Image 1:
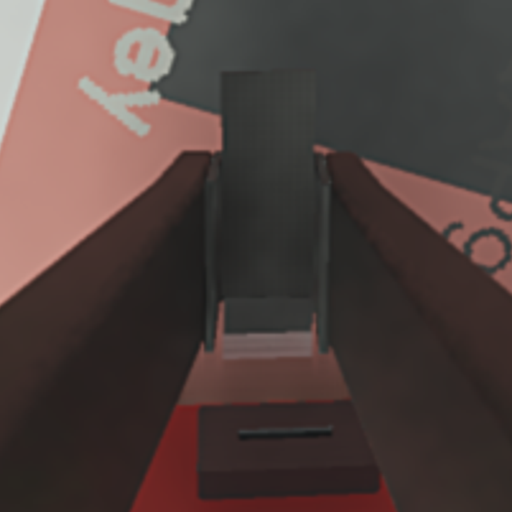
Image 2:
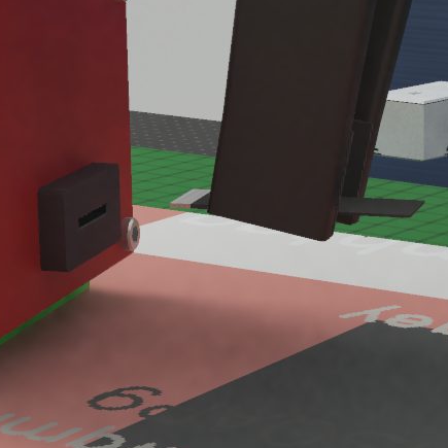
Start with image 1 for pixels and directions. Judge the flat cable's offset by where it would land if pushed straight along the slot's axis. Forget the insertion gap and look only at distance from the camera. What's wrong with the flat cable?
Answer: Too close to the camera.
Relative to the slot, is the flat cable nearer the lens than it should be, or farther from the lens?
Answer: Nearer
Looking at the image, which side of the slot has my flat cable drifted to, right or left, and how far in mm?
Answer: Left, 3 mm
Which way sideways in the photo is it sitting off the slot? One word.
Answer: left
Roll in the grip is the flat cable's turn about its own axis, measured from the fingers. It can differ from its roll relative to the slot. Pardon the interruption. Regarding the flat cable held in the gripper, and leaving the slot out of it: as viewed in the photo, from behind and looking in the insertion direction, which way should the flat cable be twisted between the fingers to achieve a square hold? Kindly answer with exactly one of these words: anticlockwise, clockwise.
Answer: clockwise
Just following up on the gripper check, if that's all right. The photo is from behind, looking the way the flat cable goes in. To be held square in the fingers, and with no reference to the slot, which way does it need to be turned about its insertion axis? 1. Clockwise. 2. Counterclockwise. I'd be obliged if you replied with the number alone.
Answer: 1
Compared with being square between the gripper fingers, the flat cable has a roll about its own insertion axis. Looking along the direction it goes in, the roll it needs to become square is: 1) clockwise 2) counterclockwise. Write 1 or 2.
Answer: 1
